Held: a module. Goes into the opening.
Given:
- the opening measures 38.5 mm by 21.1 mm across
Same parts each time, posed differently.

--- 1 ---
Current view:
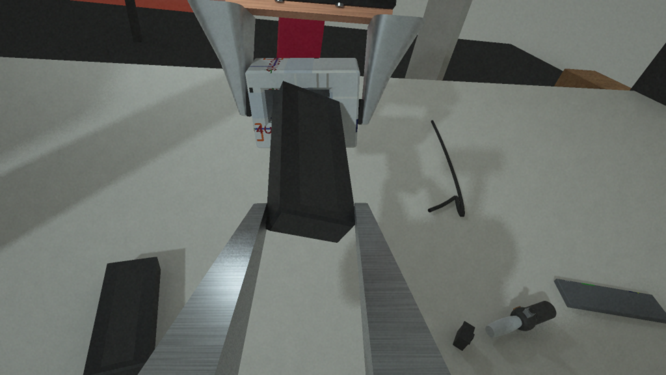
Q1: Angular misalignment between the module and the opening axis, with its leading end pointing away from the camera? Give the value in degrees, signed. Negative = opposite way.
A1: -14.6

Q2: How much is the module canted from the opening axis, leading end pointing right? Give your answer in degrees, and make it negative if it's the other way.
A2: -7.7

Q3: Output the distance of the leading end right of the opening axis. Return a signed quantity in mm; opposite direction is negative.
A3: 4.1

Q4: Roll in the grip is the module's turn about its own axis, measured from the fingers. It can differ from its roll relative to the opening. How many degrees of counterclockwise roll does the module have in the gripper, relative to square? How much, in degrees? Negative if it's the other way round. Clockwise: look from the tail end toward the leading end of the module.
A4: -26.8

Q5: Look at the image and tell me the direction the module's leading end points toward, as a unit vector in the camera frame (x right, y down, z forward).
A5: [-0.08, -0.78, 0.62]

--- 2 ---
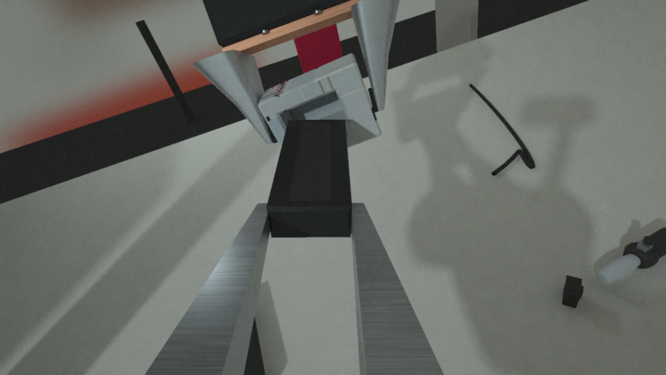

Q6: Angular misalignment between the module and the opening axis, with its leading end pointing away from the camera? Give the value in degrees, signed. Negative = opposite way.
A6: -2.5

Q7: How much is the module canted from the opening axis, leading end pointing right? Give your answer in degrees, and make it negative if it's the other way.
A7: 0.4

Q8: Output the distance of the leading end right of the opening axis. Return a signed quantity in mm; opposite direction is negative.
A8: 2.8

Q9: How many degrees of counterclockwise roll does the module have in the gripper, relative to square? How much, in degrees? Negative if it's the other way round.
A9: 0.0

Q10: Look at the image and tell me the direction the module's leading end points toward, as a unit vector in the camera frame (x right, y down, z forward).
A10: [0.00, -0.58, 0.81]
